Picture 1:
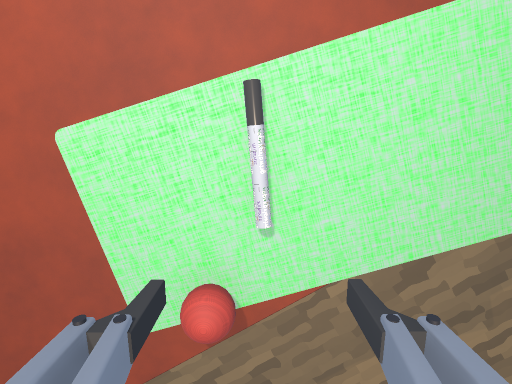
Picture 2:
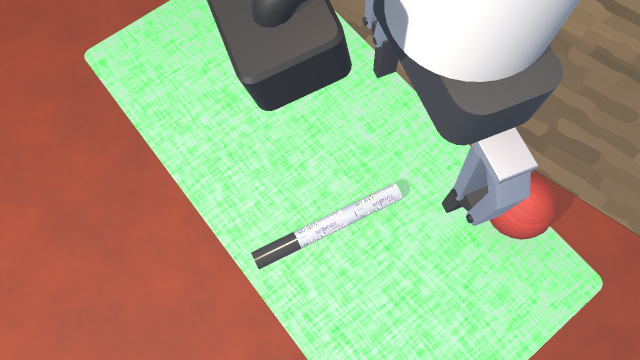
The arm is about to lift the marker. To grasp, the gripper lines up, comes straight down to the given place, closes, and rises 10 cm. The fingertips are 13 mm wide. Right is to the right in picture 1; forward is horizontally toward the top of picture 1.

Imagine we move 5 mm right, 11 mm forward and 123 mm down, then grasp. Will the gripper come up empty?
Yes

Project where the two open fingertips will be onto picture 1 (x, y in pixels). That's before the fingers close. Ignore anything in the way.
(212, 208) and (309, 208)

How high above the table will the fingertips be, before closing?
27 mm
